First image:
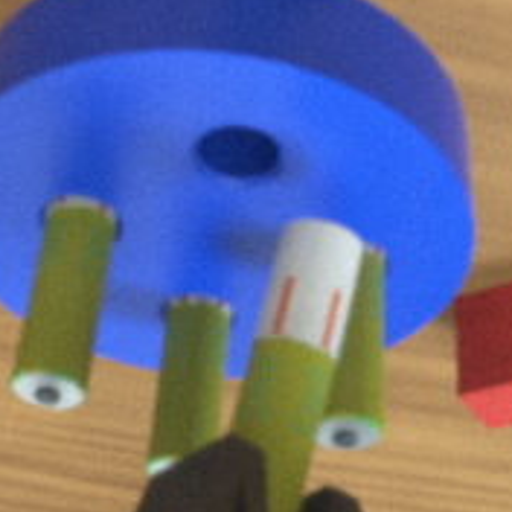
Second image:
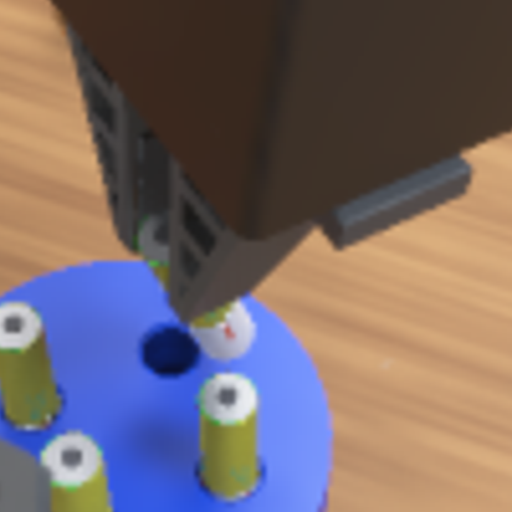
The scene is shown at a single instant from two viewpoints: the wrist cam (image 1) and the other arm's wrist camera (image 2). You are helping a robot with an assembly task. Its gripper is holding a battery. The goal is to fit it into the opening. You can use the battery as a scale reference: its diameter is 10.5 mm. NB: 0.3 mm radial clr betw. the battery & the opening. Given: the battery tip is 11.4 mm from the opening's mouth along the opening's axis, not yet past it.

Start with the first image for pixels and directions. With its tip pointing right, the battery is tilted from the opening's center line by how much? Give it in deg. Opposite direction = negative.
10
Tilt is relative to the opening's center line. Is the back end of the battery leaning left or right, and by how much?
Left, 10°
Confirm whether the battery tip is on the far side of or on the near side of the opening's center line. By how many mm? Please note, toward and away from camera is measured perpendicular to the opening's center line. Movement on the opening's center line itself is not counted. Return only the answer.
far side, 1 mm
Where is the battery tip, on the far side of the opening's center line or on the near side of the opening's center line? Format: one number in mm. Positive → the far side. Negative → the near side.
1
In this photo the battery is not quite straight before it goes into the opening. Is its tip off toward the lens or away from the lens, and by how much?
Toward the lens, 11°
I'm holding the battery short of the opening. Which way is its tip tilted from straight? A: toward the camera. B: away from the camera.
A
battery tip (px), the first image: (322, 237)
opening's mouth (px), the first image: (238, 157)
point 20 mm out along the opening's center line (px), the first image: (226, 281)
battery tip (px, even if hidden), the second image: (227, 335)
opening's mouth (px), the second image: (170, 349)
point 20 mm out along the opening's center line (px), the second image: (165, 294)
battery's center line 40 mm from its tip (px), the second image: (172, 246)
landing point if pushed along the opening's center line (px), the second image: (228, 365)
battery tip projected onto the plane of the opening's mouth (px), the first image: (325, 169)
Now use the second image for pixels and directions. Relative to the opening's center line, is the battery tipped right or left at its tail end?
left
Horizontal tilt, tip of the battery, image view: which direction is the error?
Right
